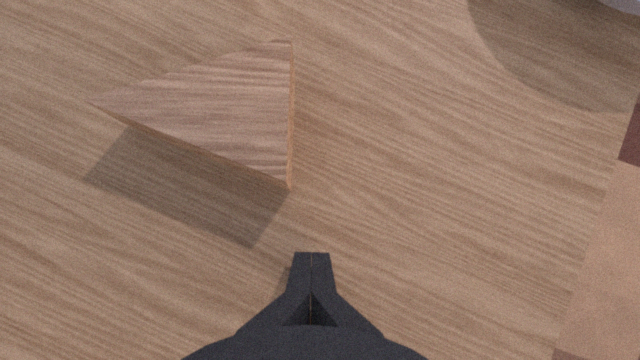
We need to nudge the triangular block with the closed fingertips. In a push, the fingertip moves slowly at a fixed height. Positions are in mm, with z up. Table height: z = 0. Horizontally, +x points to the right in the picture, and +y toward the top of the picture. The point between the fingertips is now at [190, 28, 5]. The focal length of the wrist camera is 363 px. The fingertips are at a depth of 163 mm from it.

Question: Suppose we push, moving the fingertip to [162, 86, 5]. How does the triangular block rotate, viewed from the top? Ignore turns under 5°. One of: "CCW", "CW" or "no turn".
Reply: CCW
